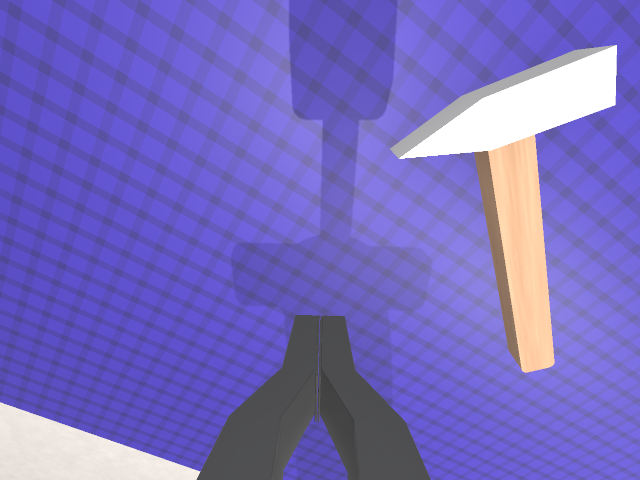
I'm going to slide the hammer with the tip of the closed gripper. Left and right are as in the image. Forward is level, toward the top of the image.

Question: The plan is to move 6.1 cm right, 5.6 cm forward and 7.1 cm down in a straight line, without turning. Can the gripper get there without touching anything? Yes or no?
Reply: No
